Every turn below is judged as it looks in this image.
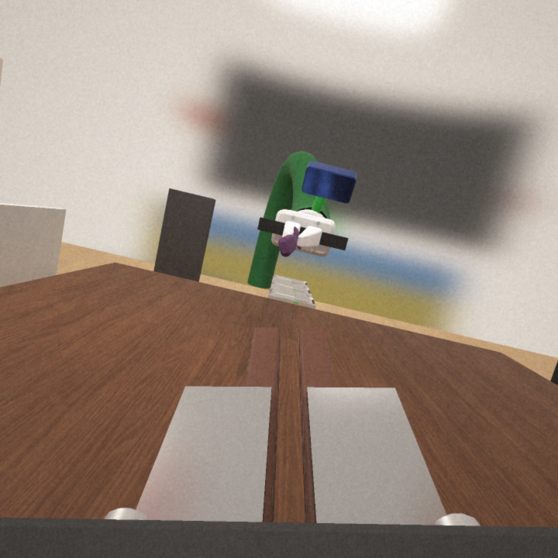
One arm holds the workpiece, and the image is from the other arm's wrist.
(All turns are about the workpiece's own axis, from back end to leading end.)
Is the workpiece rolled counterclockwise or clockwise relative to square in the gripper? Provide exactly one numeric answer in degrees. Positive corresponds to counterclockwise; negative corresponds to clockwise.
+27
